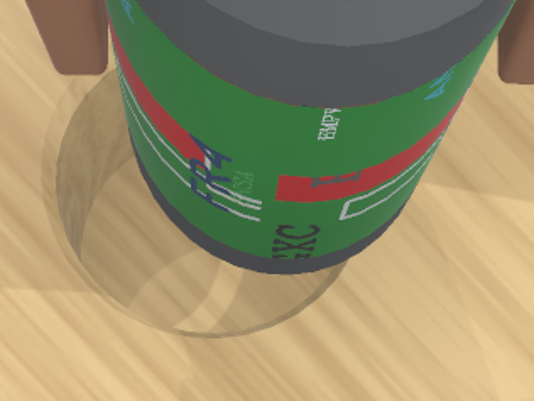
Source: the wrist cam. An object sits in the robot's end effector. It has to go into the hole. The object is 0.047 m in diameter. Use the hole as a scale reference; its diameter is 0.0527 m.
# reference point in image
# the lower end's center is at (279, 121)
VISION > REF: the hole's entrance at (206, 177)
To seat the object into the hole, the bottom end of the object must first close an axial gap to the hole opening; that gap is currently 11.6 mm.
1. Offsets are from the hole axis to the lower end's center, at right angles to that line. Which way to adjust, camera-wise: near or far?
Near.

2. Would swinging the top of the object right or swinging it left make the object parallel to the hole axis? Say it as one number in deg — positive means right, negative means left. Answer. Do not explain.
-1

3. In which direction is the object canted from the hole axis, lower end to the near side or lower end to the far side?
Far side

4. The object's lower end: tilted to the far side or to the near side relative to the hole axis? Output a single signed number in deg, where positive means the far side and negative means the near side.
+9
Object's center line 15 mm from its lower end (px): (291, 43)
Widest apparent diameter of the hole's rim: 307 px
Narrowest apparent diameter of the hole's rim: 291 px
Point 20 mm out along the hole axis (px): (203, 70)
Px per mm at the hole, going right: 5.8
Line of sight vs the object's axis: 33 degrees
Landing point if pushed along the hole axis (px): (273, 177)
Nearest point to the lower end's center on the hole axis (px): (205, 120)
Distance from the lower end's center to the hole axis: 11.6 mm
